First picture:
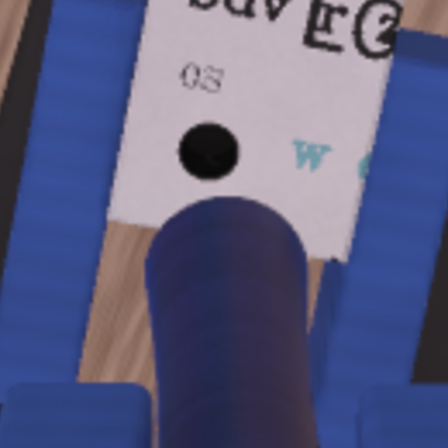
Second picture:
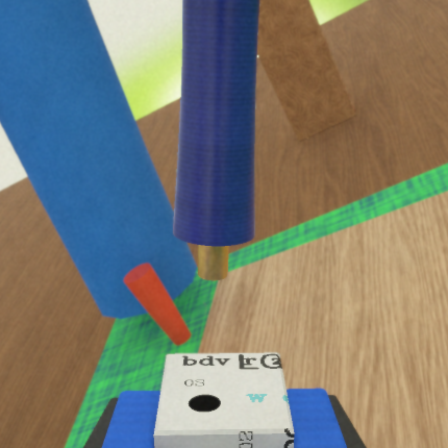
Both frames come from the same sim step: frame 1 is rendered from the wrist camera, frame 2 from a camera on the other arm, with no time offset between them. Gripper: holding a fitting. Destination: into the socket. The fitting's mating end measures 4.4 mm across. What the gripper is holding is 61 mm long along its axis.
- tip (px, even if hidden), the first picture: (224, 240)
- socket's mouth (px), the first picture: (209, 152)
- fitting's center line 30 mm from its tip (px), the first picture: (236, 419)
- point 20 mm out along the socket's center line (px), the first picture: (202, 234)
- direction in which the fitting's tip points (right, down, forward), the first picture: [-0.06, -0.27, 0.96]
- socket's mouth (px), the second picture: (204, 403)
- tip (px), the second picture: (212, 275)
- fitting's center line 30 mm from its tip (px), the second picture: (219, 55)
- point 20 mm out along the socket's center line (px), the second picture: (201, 286)
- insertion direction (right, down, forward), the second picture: [0.00, 0.92, 0.40]
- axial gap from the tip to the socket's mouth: 21.6 mm
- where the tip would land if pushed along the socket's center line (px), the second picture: (214, 401)
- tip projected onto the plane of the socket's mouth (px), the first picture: (228, 150)
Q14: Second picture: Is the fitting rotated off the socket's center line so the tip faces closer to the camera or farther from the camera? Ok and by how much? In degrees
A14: 0°
